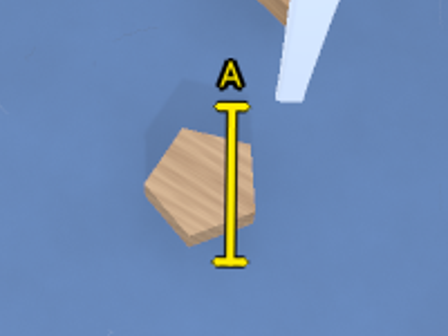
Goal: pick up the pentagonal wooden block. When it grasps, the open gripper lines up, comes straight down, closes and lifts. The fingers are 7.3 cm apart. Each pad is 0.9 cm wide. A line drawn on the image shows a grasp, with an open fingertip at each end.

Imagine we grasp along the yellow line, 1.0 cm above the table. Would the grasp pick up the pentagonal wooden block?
Yes.
